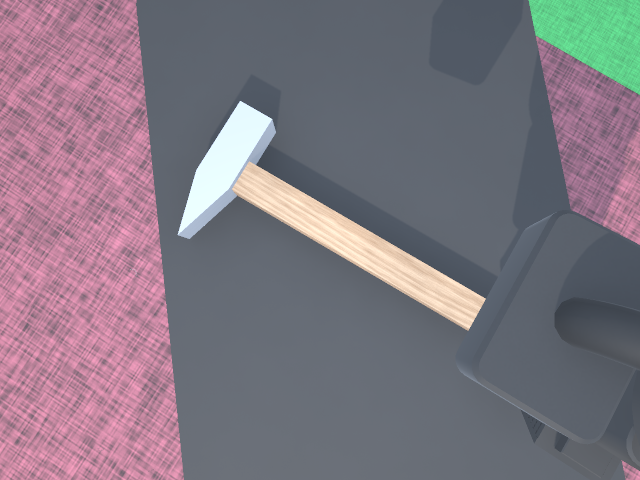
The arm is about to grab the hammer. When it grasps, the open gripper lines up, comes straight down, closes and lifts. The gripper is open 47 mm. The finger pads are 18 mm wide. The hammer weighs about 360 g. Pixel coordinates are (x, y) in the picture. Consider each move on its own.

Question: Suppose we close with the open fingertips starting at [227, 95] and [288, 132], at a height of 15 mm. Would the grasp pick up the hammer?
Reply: Yes

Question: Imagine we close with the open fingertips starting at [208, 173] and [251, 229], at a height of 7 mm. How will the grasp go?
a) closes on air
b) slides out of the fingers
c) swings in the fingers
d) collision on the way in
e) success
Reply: d

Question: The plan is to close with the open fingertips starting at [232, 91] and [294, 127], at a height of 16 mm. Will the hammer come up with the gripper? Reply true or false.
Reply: true
